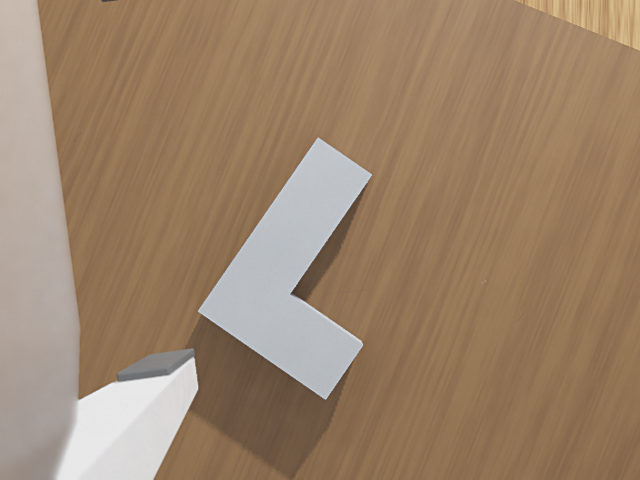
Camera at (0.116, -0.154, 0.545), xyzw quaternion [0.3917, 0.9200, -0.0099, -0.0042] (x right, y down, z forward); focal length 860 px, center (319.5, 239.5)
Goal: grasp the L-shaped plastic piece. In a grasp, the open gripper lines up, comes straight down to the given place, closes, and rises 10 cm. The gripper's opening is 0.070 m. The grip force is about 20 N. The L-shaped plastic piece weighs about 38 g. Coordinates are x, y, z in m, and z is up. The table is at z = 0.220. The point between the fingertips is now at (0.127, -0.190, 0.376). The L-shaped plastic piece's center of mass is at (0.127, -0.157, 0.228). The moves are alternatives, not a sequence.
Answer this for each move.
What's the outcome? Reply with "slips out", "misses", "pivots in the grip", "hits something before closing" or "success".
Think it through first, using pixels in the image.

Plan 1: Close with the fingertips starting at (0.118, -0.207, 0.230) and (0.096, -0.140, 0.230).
Open fingertips: (211, 163) and (384, 244)
Their height above the table: 0.010 m
Way in: clear.
The fingers overlap it by 0.006 m from their tips.
Width at the pads: 0.024 m
Once gripped, the pads press on it about 5° from head-on.
Weight: about 38 g
Center of mass: (292, 273), 0.025 m horizontally from the middle of where it's gripped
The pads can hold that.
Answer: success

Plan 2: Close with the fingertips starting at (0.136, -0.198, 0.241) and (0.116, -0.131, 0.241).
Open fingertips: (188, 213) and (365, 302)
Their height above the table: 0.021 m
Way in: clear.
Between the pads: nothing. They close 0.005 m short of it.
Answer: misses

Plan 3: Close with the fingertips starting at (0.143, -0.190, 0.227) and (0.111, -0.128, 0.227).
Open fingertips: (198, 244) and (379, 298)
Their height above the table: 0.007 m
Way in: clear.
The fingers overlap it by 0.009 m from their tips.
Width at the pads: 0.026 m
Once gripped, the pads press on it about 15° from head-on.
Weight: about 38 g
Center of mass: (292, 273), 0.008 m horizontally from the middle of where it's gripped
The pads can hold that.
Answer: success

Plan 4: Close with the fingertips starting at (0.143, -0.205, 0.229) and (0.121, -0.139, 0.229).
Open fingertips: (167, 215) and (340, 296)
Their height above the table: 0.009 m
Way in: clear.
The fingers overlap it by 0.007 m from their tips.
Width at the pads: 0.024 m
Once gripped, the pads press on it about 5° from head-on.
Weight: about 38 g
Center of mass: (292, 273), 0.008 m horizontally from the middle of where it's gripped
The pads can hold that.
Answer: success

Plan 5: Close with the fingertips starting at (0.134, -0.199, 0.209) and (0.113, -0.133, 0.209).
Open fingertips: (203, 212) and (363, 292)
Their height above the table: -0.011 m
Way in: a finger hits the table at (372, 285).
Answer: hits something before closing

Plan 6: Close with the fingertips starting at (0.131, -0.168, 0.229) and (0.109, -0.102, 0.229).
Open fingertips: (263, 262) and (435, 343)
Their height above the table: 0.009 m
Way in: a finger hits the L-shaped plastic piece at (263, 251).
Answer: hits something before closing

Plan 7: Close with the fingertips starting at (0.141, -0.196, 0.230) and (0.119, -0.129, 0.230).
Open fingertips: (189, 229) and (362, 310)
Their height above the table: 0.010 m
Way in: clear.
The fingers overlap it by 0.007 m from their tips.
Width at the pads: 0.024 m
Once gripped, the pads press on it about 10° from head-on.
Weight: about 38 g
Center of mass: (292, 273), 0.008 m horizontally from the middle of where it's gripped
The pads can hold that.
Answer: success

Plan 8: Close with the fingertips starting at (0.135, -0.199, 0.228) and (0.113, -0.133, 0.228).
Open fingertips: (195, 211) and (366, 291)
Their height above the table: 0.008 m
Way in: clear.
The fingers overlap it by 0.009 m from their tips.
Width at the pads: 0.024 m
Once gripped, the pads press on it about 10° from head-on.
Weight: about 38 g
Center of mass: (292, 273), 0.009 m horizontally from the middle of where it's gripped
The pads can hold that.
Answer: success
